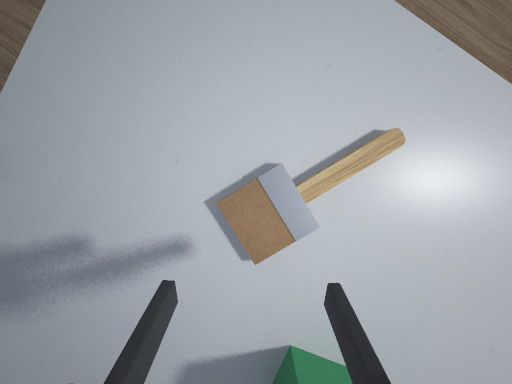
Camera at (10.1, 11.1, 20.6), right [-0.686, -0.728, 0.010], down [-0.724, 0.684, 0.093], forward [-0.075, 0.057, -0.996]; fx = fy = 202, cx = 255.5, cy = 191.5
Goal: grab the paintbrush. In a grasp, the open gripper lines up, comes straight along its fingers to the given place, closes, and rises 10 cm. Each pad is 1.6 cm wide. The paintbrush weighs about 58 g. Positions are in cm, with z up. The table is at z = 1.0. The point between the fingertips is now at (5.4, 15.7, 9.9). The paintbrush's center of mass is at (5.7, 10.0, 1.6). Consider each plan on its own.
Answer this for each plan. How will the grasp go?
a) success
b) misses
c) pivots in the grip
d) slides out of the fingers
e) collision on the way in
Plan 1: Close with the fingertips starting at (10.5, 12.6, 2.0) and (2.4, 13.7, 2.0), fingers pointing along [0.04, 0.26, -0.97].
a
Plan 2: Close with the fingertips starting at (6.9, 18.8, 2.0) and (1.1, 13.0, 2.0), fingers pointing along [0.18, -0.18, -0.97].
d
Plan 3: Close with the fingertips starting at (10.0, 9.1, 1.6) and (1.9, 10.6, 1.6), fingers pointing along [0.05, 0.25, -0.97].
a
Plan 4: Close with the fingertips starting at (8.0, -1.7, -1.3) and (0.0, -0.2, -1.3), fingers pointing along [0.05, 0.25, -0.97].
e
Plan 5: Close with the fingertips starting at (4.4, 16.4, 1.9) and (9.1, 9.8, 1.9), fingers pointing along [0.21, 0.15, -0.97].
e
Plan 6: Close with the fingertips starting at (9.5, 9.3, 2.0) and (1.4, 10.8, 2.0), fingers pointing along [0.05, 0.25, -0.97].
a
